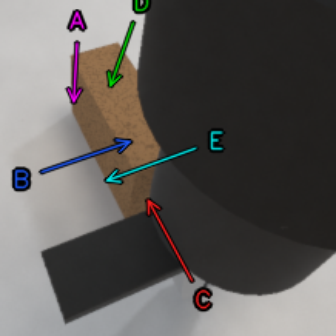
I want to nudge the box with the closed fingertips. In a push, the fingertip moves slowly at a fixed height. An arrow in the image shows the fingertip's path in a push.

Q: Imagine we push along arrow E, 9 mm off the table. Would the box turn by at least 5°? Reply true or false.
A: true
